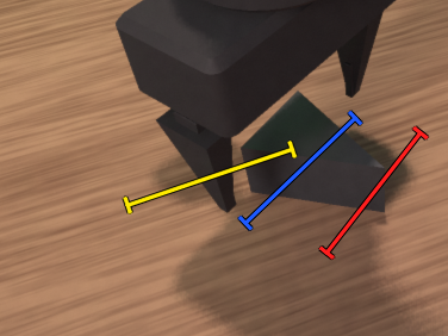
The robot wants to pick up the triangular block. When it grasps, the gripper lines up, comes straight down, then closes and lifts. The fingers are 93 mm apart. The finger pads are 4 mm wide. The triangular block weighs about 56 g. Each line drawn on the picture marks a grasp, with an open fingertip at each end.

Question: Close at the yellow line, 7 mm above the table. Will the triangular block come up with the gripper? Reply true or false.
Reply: false
